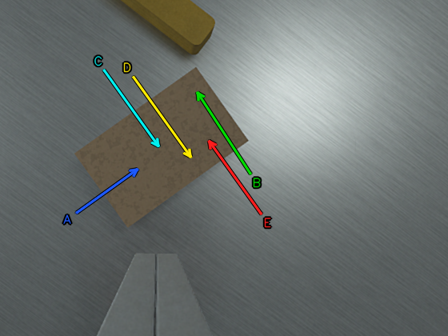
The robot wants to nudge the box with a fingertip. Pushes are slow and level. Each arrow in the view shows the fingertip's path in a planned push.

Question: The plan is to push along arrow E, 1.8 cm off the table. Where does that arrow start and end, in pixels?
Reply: From (261, 213) to (209, 141)

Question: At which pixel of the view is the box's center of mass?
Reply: (161, 149)

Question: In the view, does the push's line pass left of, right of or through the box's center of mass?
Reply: Right of it

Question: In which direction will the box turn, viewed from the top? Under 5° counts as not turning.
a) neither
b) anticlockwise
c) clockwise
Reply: b
